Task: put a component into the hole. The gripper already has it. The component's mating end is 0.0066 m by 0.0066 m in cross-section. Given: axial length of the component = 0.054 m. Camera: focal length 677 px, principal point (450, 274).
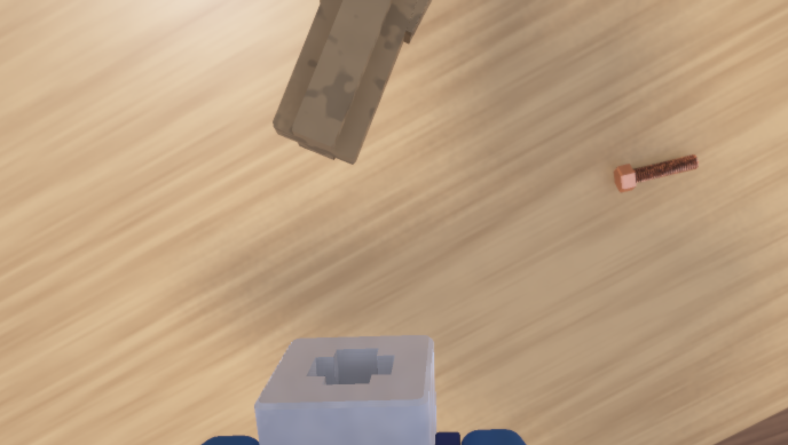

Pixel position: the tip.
(314, 146)
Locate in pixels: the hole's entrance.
(351, 365)
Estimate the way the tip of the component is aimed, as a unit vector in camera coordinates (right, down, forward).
[-0.36, 0.93, -0.04]
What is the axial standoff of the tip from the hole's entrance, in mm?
20.3 mm
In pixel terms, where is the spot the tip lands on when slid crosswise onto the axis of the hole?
(333, 141)
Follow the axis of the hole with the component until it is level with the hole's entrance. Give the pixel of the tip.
(336, 382)
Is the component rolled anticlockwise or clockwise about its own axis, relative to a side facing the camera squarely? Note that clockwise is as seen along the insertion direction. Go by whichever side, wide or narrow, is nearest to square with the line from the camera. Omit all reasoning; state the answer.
Clockwise
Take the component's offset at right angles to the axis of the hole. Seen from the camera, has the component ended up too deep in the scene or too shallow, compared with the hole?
Too shallow
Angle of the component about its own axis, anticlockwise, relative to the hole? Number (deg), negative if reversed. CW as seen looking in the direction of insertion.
6
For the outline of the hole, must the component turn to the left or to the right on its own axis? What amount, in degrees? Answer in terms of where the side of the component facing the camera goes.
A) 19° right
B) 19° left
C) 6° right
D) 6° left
D
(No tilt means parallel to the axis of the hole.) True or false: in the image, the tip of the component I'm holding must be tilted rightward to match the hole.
True
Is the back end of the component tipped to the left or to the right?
right
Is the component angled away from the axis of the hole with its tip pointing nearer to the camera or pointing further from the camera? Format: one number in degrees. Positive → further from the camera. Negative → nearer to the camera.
-16
